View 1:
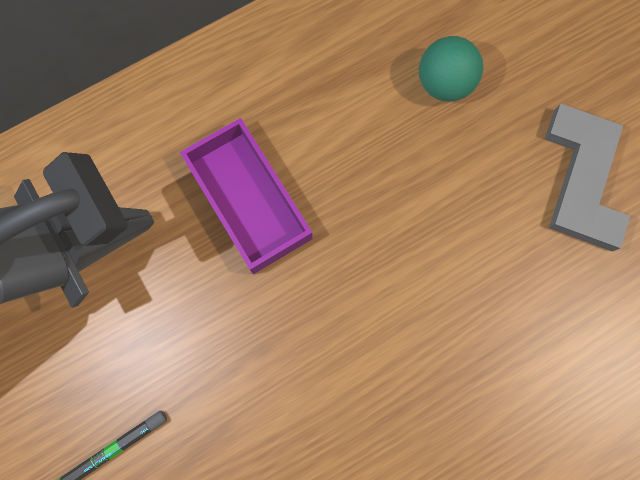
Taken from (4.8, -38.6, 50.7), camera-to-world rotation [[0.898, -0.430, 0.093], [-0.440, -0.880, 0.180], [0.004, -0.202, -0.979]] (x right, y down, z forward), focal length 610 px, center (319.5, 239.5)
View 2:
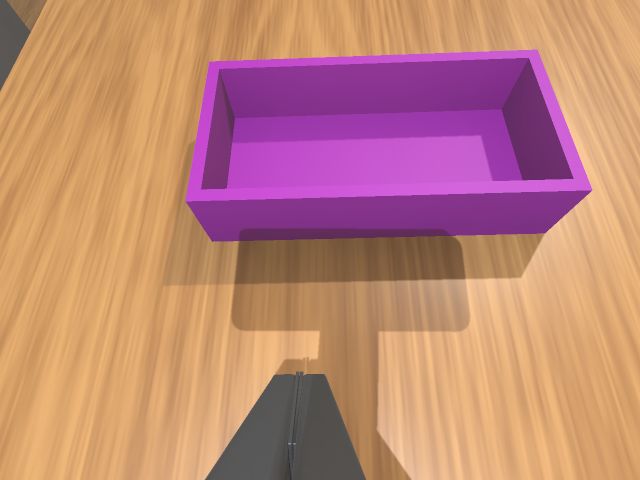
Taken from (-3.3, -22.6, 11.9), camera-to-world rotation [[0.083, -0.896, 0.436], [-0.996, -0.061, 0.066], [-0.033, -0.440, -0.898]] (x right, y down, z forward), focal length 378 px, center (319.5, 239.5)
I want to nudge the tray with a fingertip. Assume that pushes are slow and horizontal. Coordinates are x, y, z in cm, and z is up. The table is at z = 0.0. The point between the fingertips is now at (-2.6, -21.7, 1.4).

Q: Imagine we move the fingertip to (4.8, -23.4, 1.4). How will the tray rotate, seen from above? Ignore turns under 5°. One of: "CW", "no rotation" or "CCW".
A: no rotation

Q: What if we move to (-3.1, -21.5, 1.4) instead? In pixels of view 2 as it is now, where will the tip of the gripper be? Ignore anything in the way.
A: (288, 413)

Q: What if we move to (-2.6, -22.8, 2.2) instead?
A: (342, 391)
